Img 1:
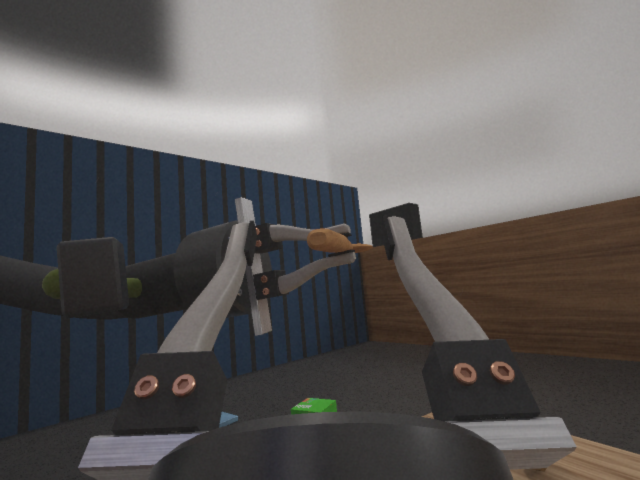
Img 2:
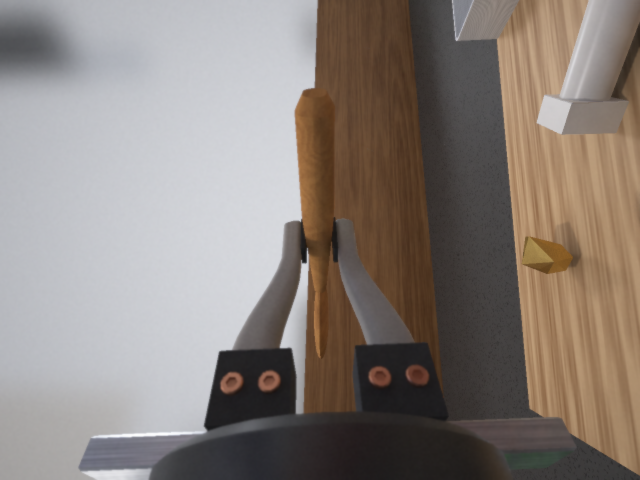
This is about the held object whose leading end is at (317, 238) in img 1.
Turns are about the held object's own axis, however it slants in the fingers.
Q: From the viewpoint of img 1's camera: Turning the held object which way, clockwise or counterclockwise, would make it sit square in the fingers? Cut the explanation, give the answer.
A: counterclockwise
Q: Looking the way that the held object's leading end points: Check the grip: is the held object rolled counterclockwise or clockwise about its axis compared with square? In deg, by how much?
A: counterclockwise, 5°
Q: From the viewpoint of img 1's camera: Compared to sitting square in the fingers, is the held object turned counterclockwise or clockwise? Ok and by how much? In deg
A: clockwise, 5°
